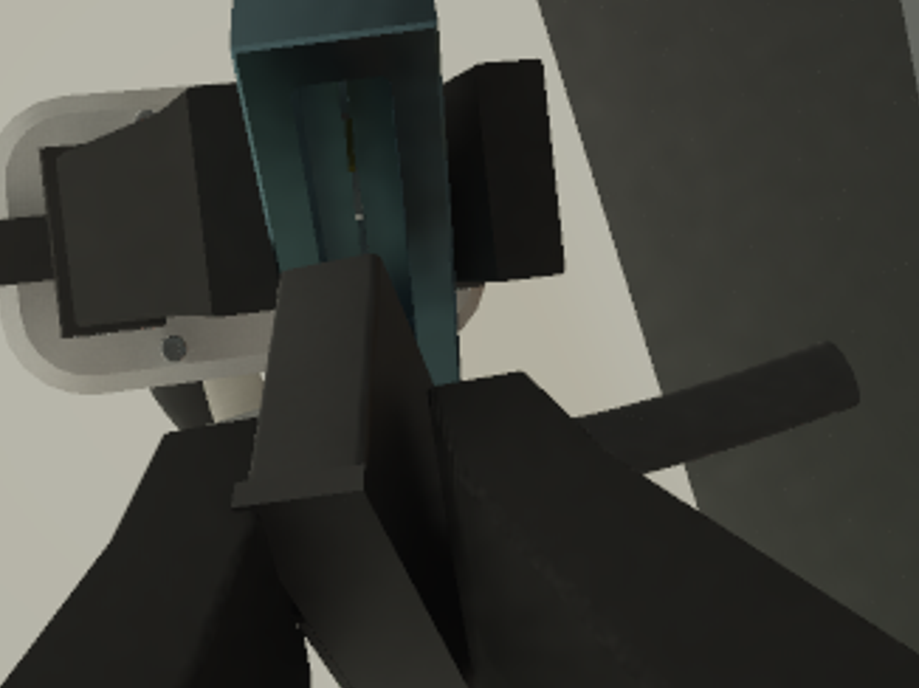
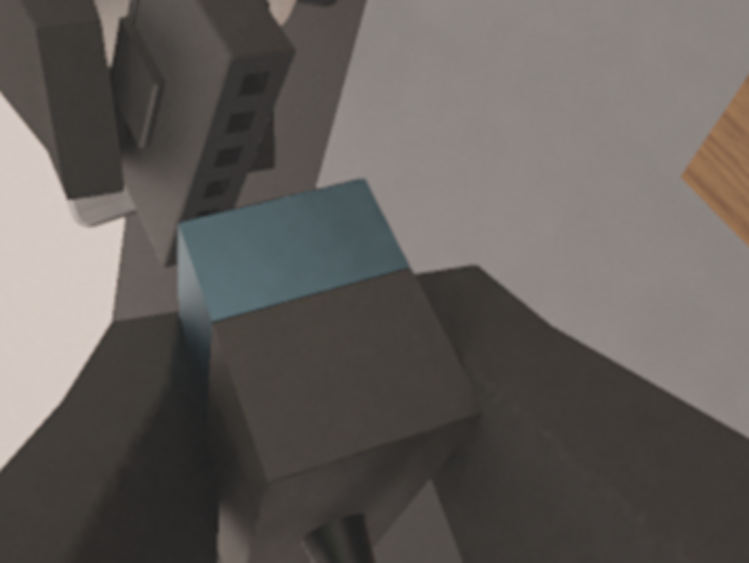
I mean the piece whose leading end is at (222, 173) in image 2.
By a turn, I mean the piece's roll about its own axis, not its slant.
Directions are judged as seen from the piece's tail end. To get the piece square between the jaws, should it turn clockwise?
Yes
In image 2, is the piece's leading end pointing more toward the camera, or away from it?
Toward
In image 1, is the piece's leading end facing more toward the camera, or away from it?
Away
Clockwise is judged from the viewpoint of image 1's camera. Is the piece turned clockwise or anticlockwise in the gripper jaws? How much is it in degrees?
12° anticlockwise
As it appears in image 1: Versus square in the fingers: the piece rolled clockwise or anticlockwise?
Anticlockwise
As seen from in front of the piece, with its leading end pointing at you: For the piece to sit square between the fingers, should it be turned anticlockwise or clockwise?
Anticlockwise
